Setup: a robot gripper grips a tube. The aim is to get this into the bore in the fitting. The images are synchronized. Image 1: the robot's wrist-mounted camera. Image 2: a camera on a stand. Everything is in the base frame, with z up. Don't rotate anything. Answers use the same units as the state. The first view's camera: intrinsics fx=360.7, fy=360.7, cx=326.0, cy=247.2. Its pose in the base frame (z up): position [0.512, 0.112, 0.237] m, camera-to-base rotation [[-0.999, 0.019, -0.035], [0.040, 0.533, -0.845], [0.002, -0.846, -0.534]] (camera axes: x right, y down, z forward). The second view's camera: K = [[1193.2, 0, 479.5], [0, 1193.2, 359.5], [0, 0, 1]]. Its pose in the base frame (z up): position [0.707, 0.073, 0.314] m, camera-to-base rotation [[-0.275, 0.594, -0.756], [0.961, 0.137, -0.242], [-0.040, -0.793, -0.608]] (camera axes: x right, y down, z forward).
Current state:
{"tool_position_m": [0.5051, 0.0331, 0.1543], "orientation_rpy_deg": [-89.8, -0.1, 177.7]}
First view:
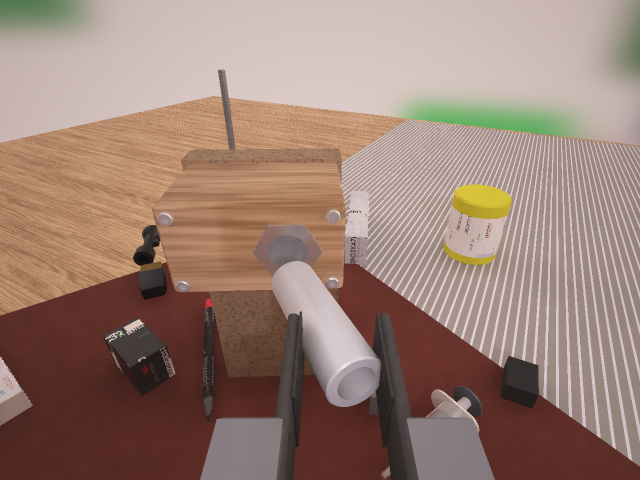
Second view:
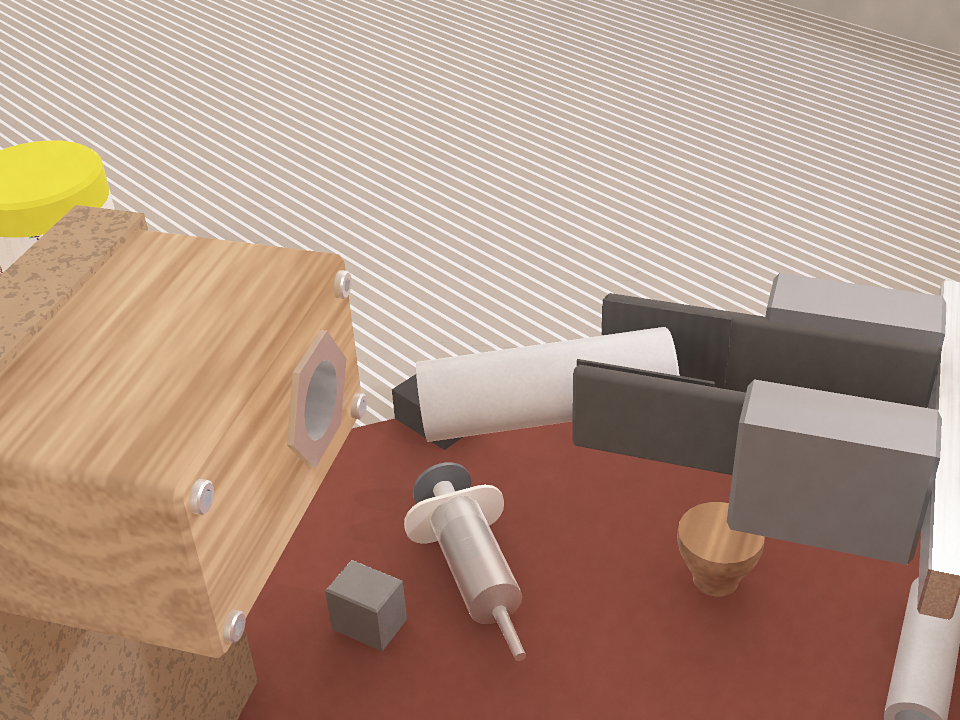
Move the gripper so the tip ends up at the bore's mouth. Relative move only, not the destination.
[0.0033, -0.0223, -0.0011]
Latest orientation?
[-89.8, -0.1, 177.7]
